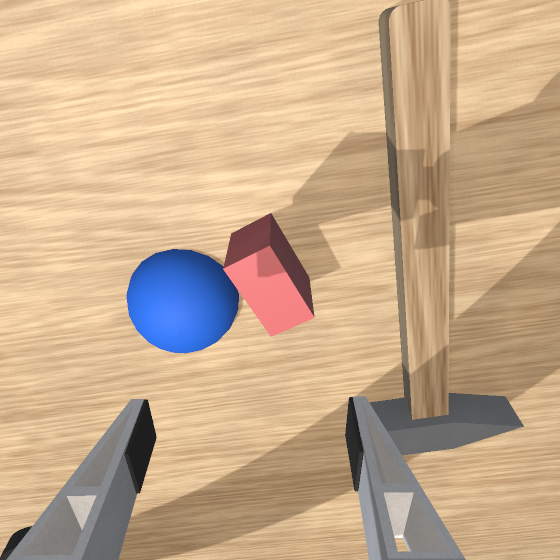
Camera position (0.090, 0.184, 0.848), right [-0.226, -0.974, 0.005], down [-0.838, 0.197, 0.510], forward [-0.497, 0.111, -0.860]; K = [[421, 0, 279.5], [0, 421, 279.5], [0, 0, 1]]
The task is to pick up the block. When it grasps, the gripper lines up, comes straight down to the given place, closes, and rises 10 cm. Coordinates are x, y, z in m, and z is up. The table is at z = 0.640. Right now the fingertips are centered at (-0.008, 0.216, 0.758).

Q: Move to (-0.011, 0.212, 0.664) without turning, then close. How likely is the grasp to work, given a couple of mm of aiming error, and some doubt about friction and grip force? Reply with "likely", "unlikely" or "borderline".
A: likely

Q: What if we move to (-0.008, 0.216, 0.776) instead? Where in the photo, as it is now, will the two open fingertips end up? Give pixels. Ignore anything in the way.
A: (135, 471) and (356, 468)

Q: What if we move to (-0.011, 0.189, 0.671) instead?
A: (252, 271) and (376, 270)

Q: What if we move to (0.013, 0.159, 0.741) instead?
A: (316, 296) and (515, 294)

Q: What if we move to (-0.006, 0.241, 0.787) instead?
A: (26, 518) and (261, 516)

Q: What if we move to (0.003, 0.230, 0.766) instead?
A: (82, 424) and (294, 422)

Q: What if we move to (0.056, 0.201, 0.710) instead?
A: (157, 161) and (341, 159)

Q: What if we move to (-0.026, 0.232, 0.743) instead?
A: (137, 426) and (302, 425)

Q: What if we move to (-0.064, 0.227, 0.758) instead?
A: (179, 522) and (338, 521)
